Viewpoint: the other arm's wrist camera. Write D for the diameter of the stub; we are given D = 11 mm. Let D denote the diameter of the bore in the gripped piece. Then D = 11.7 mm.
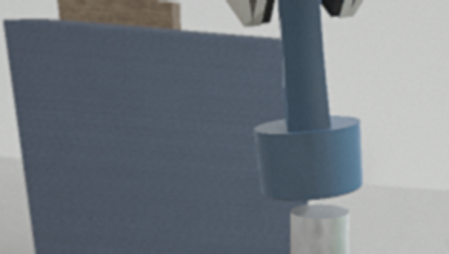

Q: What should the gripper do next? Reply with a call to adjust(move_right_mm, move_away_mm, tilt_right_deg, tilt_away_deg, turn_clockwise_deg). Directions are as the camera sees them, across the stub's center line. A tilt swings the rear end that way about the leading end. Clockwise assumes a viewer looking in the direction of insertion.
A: adjust(1.4, -3.1, 5, 1, 0)
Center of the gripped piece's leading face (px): (312, 188)
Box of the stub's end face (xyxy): [290, 204, 349, 218]
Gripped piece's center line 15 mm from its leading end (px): (305, 101)
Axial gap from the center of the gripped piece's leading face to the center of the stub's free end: 3.6 mm
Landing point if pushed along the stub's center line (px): (312, 207)
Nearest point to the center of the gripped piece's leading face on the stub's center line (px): (319, 191)
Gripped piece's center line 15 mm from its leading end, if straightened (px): (312, 101)
